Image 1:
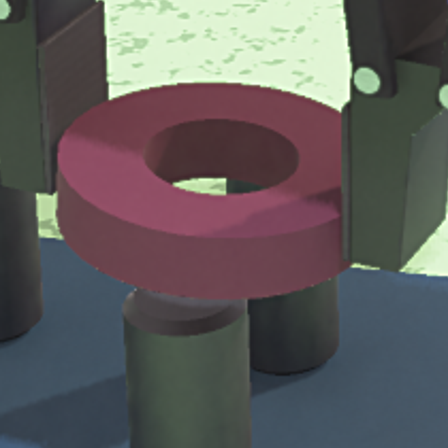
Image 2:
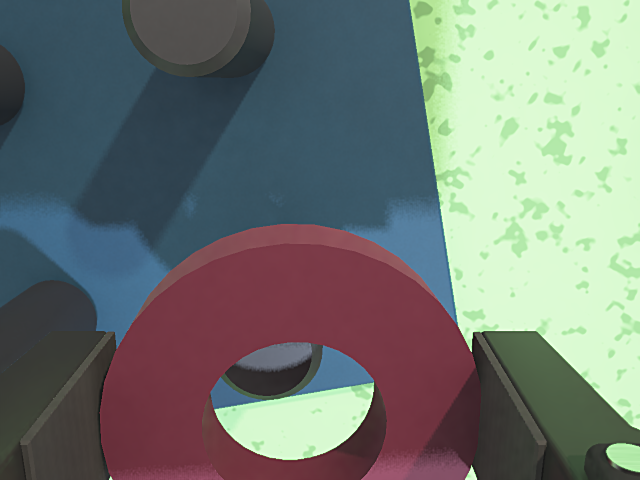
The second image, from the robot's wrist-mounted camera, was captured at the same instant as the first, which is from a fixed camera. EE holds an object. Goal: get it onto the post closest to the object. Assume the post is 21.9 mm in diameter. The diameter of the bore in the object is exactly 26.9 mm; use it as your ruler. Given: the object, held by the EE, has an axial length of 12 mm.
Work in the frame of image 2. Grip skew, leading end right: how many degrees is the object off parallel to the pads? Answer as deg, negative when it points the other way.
-4
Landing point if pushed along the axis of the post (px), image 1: (221, 297)
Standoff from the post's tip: 16 mm
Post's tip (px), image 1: (184, 295)
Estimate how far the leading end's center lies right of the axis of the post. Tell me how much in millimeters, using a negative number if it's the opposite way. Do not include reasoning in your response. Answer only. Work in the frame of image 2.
+6
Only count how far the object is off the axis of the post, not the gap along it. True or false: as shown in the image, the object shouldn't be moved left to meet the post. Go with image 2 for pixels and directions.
False
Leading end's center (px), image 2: (292, 387)
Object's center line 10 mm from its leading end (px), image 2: (294, 420)
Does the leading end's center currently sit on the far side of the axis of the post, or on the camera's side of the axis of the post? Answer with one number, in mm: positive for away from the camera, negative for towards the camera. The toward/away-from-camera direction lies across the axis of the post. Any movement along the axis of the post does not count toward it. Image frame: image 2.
-3
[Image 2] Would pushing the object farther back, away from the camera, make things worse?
No
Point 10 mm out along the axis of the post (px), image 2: (259, 378)
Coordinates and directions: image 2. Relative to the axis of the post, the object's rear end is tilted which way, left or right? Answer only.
Right
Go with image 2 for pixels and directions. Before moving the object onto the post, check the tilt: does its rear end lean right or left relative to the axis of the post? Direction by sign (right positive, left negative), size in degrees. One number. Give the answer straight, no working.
+5
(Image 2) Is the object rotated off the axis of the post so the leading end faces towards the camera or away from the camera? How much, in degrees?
Away, 1°
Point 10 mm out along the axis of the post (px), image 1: (182, 245)
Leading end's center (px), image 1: (218, 216)
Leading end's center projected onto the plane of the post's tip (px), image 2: (298, 346)
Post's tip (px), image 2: (265, 353)
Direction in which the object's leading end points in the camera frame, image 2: [-0.07, -0.25, 0.97]
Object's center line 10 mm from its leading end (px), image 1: (221, 166)
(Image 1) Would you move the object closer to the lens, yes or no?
No
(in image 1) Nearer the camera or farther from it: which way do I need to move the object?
Farther from it.
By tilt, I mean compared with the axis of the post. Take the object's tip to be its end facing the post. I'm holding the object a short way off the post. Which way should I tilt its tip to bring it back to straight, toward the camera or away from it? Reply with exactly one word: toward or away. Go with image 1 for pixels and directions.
toward
